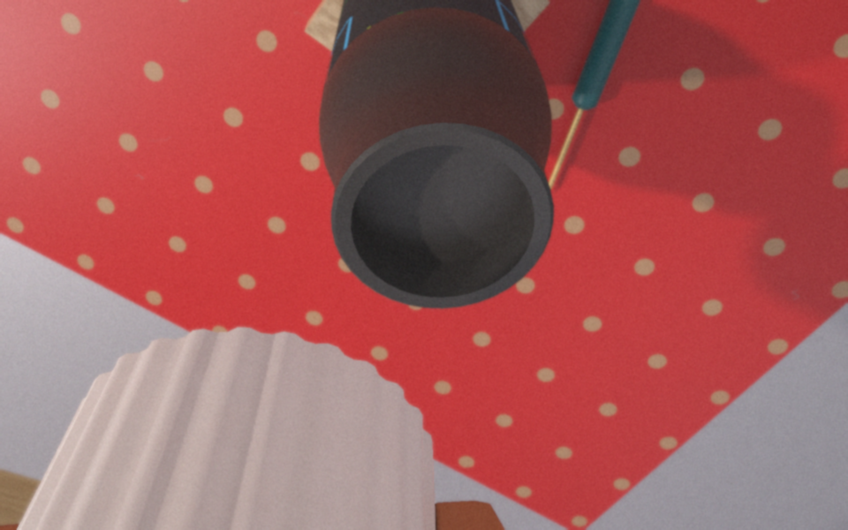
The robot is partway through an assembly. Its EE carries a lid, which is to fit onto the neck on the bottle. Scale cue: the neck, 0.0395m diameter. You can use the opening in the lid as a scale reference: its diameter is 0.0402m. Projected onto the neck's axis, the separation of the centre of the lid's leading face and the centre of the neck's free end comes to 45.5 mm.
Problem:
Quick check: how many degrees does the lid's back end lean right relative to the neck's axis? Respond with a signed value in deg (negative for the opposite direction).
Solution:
0
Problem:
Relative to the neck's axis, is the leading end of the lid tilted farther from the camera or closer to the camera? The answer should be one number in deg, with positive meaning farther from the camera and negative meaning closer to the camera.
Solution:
1
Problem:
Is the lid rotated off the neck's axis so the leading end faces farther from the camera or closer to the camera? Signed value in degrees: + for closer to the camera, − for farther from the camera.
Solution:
-1
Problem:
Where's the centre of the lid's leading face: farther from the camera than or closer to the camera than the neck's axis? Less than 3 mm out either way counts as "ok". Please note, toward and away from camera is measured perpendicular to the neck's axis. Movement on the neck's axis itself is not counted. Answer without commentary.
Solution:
Farther
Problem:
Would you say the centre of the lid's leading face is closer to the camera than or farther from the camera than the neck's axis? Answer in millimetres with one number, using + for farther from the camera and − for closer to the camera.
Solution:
6.6
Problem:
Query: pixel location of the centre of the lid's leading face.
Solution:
(259, 459)
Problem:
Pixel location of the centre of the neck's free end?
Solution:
(442, 227)
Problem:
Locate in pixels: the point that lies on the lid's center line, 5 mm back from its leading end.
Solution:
(251, 493)
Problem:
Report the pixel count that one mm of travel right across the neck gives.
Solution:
5.7
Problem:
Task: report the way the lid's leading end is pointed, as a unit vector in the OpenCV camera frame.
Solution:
[-0.01, -0.58, 0.81]
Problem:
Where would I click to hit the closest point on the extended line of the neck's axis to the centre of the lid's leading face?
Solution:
(459, 435)
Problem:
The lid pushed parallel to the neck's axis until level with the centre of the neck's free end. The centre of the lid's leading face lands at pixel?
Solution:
(301, 248)
